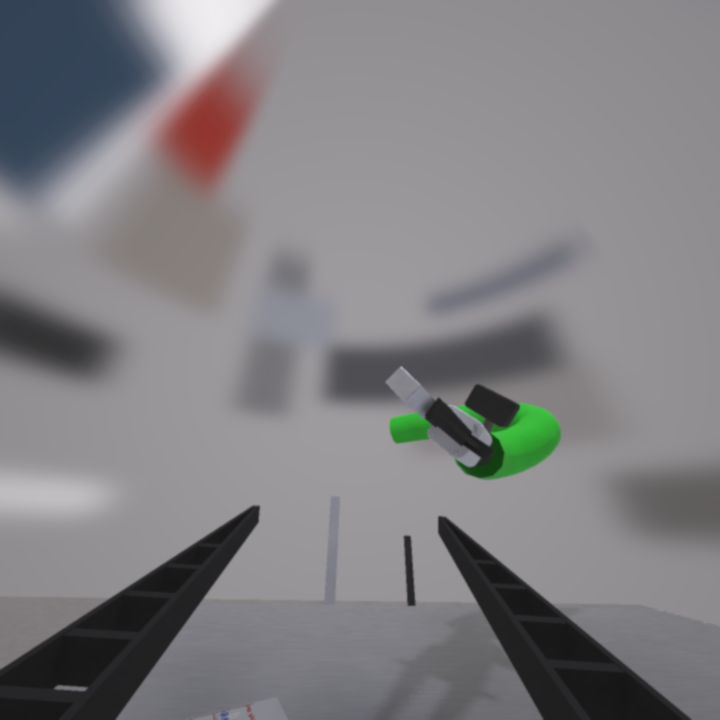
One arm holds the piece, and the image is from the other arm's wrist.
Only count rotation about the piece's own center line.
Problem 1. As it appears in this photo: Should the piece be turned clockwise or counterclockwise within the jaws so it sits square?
counterclockwise
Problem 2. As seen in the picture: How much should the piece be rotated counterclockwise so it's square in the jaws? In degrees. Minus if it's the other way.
10
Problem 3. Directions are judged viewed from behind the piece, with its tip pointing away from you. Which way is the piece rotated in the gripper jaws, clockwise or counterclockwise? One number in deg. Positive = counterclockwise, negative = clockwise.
10
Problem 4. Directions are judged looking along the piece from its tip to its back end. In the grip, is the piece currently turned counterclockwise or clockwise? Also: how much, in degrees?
clockwise, 10°
